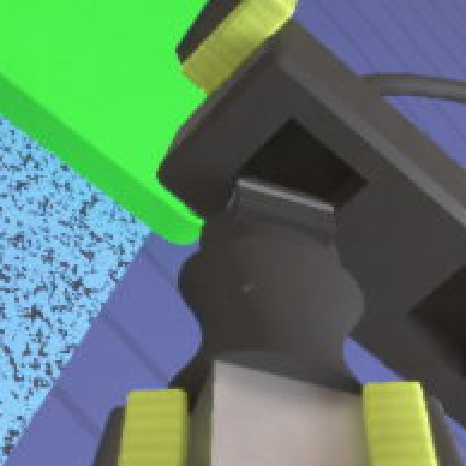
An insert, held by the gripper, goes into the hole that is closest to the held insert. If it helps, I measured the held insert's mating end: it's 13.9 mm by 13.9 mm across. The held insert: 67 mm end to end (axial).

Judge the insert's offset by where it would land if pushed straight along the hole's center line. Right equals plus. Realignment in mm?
3.0 mm

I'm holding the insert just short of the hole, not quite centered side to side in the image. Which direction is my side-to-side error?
Leftward.

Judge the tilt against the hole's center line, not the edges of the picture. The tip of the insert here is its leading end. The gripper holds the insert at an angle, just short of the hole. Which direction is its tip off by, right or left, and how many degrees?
Left, 9 degrees

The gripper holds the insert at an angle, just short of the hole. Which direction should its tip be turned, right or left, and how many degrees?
Right, 9 degrees

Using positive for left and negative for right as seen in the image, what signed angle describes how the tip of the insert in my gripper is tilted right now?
9°

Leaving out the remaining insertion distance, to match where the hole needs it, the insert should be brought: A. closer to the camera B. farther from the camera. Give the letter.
A

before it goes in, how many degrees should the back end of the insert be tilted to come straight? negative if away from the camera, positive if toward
+4°

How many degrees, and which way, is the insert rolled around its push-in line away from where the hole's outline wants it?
21° counterclockwise.

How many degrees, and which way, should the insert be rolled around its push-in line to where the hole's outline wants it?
21° clockwise.

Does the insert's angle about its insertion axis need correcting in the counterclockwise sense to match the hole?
No.
